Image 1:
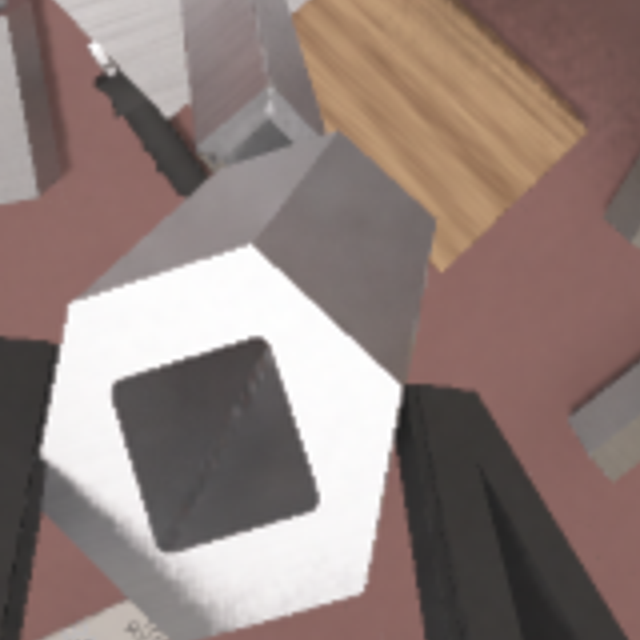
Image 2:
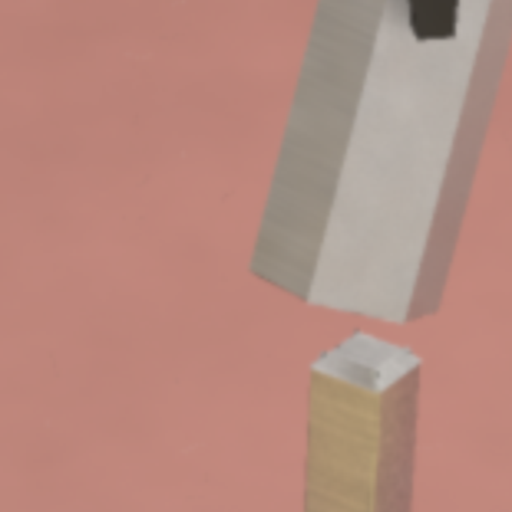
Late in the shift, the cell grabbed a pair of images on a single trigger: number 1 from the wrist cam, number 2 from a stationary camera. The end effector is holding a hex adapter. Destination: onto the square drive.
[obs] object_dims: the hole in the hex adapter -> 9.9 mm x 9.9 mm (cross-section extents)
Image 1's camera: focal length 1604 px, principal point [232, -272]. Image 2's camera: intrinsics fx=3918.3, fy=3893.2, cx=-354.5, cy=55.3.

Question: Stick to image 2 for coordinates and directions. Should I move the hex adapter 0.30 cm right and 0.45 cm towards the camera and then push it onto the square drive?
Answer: No. That move goes the wrong way. Swing the hex adapter's rear end 11° left and 18° towards the camera, pivoting on its leading end. Roll it 21° counterclockwise, as seen from its rear end. Move the hex adapter 0.30 cm right and 0.45 cm away from the camera. Then slide it straight on.
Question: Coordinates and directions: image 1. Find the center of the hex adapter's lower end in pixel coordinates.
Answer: [315, 257]
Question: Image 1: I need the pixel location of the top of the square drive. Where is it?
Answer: [266, 161]
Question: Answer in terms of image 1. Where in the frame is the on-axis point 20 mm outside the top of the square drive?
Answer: [289, 271]
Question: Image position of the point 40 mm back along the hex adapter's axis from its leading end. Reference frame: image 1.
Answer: [241, 394]
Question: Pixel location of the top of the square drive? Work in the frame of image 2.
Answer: [366, 350]
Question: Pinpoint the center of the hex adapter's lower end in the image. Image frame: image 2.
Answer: [342, 293]
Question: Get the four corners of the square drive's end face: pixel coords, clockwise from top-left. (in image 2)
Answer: [319, 353], [356, 326], [413, 347], [376, 375]
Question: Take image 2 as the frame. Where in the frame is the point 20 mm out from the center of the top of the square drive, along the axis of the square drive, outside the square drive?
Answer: [374, 200]
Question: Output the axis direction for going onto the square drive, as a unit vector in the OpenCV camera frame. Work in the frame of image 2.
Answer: [0.04, 0.89, 0.45]
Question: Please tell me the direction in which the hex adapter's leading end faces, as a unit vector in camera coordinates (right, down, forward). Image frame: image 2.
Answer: [-0.22, 0.96, 0.19]
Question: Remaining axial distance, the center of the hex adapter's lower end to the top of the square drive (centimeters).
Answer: 1.01 cm
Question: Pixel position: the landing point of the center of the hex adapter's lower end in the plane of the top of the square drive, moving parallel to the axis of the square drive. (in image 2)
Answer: [338, 368]
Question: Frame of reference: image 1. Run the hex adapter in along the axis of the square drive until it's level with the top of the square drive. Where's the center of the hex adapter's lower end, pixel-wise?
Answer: [302, 202]
